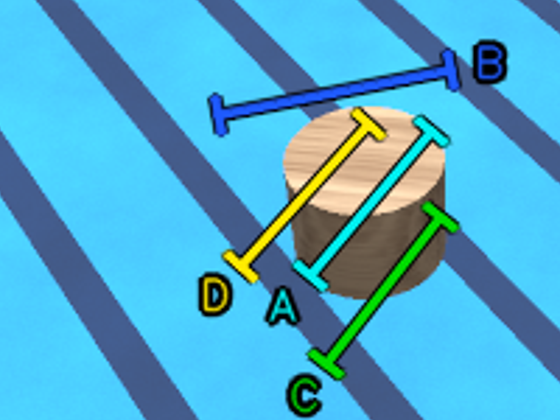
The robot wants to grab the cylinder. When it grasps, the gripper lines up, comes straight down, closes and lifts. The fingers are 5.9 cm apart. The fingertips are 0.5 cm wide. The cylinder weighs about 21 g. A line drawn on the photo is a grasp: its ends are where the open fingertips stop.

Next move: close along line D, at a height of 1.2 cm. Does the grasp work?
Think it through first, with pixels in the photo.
Open fingertips: (240, 266) and (368, 124)
Way in: clear.
The fingers overlap it by 1.8 cm from their tips.
They meet a corner or a slope.
That's too steep for friction to hold.
Answer: No
